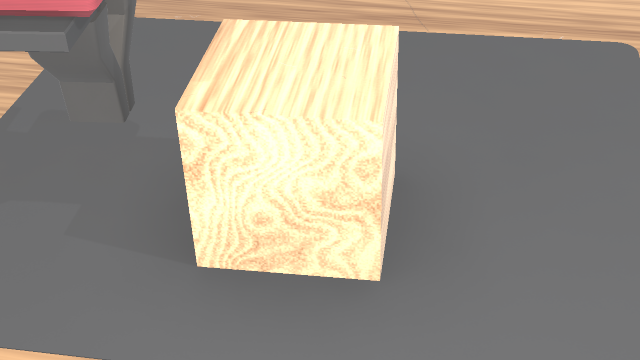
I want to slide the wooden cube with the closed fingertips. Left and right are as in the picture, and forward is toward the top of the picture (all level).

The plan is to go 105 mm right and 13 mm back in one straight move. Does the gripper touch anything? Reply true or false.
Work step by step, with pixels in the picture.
Path of the gripper's tip: (102, 111) to (417, 124)
Height above the table: 42 mm to 42 mm
After 25 mm, a finger hits the wooden cube at (189, 83).
Answer: true
